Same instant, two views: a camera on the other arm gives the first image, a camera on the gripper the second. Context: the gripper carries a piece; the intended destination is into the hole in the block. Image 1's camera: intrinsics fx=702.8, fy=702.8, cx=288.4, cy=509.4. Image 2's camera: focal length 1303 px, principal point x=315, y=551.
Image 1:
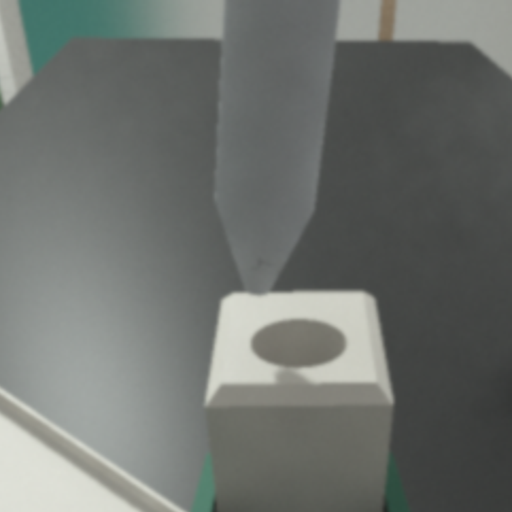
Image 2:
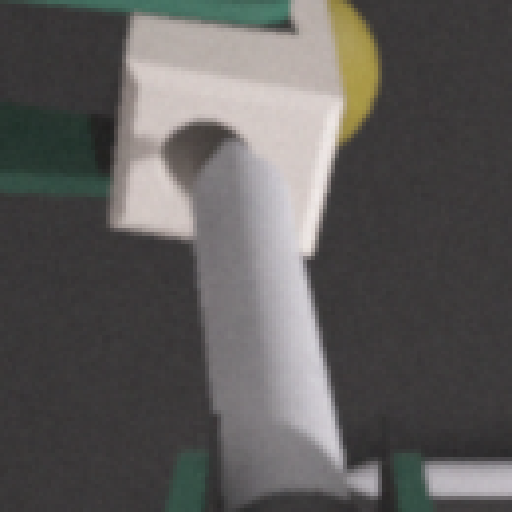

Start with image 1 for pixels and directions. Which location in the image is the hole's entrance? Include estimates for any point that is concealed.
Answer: x=298, y=342
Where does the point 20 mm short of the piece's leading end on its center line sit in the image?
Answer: x=271, y=128
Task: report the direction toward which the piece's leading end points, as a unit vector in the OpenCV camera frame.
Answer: [-0.11, 0.79, 0.60]
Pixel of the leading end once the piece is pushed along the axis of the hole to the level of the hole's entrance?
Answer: x=258, y=332
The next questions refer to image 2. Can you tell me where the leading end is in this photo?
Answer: x=232, y=150
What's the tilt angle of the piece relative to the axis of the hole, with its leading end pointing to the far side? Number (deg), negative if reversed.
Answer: -8
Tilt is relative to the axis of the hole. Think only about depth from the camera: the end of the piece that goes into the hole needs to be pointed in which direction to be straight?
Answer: Away from the camera
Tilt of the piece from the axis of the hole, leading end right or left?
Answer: Left
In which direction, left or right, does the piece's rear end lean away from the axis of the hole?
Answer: Right
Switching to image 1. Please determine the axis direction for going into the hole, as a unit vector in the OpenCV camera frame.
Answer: [0.02, 0.73, 0.68]
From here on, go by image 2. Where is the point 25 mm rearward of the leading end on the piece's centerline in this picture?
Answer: x=249, y=261
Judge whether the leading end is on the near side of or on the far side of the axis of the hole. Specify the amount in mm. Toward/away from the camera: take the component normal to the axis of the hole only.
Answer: 5.2 mm to the near side
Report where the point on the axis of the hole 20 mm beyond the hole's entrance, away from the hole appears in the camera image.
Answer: x=204, y=232
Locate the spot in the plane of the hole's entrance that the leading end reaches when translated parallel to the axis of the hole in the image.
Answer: x=232, y=131
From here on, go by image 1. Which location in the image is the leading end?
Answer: x=256, y=291
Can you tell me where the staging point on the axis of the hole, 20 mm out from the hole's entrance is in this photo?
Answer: x=297, y=194
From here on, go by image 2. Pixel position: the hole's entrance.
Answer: x=206, y=167
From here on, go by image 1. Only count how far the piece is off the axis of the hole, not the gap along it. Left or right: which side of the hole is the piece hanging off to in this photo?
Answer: left
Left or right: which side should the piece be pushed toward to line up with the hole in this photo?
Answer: right
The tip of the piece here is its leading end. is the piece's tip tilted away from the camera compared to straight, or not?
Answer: no
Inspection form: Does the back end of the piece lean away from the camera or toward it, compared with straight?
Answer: The back end leans 5° away from the camera.
